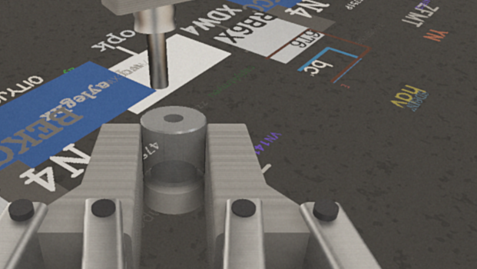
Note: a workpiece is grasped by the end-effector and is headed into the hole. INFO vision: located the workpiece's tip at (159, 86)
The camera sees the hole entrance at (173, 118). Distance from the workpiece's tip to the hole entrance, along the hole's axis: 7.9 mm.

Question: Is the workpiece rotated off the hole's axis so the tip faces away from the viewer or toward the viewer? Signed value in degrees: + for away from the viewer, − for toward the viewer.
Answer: 1
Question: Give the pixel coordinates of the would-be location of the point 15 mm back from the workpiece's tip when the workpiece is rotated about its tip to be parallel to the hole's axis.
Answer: (158, 18)
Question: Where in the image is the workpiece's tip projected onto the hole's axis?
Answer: (173, 86)
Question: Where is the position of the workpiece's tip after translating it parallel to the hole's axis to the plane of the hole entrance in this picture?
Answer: (160, 118)
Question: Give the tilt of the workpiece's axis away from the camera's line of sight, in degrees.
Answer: 69°
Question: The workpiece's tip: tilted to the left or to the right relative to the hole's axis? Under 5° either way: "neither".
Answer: neither
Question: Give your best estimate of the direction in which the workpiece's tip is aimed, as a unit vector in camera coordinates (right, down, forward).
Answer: [0.05, 0.84, 0.54]
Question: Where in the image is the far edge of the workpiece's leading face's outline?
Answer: (159, 82)
